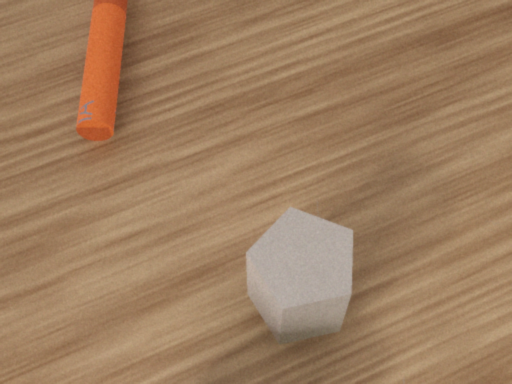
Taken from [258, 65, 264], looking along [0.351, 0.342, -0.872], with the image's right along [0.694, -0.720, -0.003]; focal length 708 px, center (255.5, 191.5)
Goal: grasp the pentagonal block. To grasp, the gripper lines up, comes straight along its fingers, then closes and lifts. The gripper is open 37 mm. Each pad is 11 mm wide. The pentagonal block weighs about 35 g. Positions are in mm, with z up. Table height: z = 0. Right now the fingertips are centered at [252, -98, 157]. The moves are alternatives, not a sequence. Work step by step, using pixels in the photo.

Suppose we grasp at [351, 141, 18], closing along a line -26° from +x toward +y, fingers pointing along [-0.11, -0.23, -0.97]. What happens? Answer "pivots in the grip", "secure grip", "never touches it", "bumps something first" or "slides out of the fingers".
Open fingertips: [238, 249] and [328, 219]
Their height above the table: 18 mm
Way in: clear.
The fingers overlap it by 18 mm from their tips.
They meet a corner or a slope.
That's too steep for friction to hold.
Answer: slides out of the fingers

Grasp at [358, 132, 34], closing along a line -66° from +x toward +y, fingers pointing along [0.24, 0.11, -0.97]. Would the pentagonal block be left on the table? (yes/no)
Open fingertips: [268, 201] and [365, 232]
Their height above the table: 34 mm
Way in: clear.
The fingers overlap it by 7 mm from their tips.
Width at the pads: 25 mm
Once gripped, the pads press on it about 20° from head-on.
Weight: about 35 g
Center of mass: [301, 279]
The pads can hold that.
Answer: no
